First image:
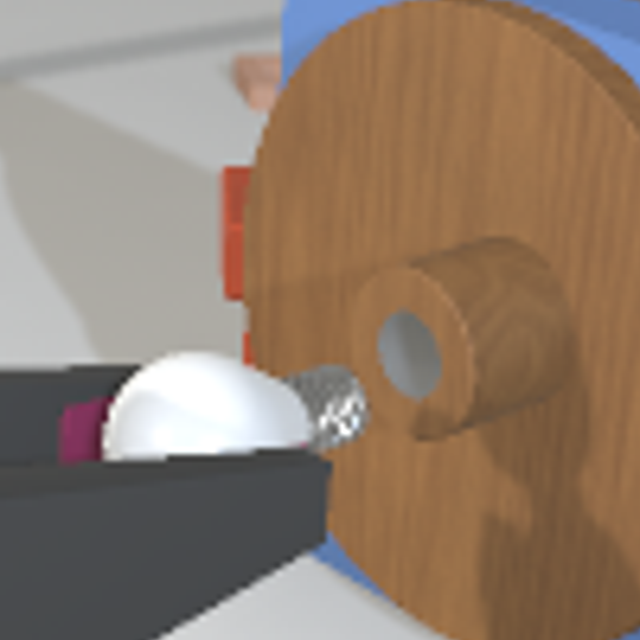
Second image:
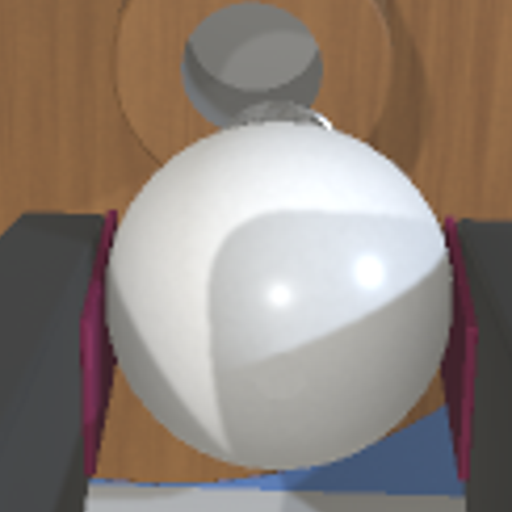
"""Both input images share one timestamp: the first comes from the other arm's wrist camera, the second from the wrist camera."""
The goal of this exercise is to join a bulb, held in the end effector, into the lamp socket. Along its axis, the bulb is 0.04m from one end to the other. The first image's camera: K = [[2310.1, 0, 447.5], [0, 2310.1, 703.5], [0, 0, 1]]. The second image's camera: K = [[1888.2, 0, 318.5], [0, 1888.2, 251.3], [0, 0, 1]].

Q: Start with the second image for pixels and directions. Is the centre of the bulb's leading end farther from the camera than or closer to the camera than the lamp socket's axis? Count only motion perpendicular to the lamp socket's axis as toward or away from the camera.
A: farther

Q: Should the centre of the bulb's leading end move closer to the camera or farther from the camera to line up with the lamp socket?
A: closer

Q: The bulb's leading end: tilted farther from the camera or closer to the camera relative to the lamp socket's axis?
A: farther

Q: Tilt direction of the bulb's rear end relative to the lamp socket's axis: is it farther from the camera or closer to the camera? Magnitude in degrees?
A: 2 degrees closer

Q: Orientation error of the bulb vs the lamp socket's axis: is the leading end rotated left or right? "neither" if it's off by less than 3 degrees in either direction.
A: neither
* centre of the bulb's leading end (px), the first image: (341, 402)
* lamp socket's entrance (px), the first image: (409, 355)
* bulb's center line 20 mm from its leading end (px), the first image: (237, 434)
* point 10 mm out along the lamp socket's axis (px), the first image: (360, 371)
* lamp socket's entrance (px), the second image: (252, 70)
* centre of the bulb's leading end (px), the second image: (278, 161)
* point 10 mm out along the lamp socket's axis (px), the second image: (249, 109)
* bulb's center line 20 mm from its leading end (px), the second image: (279, 255)
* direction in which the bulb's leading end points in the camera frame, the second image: [-0.02, -0.41, 0.91]
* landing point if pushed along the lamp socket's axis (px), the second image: (279, 94)
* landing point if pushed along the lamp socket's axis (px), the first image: (420, 375)

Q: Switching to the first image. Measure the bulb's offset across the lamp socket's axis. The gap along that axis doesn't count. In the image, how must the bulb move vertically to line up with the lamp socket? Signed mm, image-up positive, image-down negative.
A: +3.4 mm

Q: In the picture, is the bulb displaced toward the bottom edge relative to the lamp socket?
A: Yes
